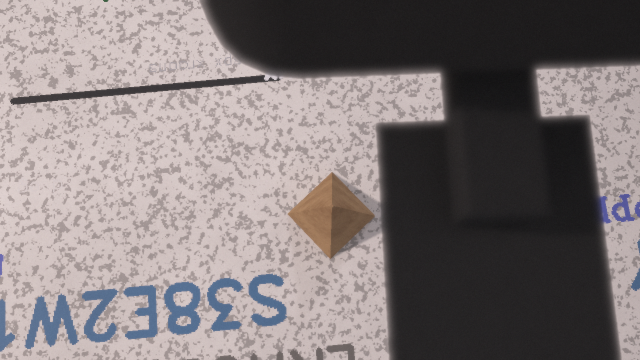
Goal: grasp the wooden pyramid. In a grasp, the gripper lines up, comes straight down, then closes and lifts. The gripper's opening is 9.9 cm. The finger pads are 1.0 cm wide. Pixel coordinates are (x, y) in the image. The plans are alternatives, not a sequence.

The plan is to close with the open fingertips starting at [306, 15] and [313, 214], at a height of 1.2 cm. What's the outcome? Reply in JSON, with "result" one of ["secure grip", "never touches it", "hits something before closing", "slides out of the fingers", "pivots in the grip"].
{"result": "hits something before closing"}

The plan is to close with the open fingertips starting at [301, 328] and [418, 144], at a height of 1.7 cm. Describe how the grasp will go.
The fingers miss it, and close on air.
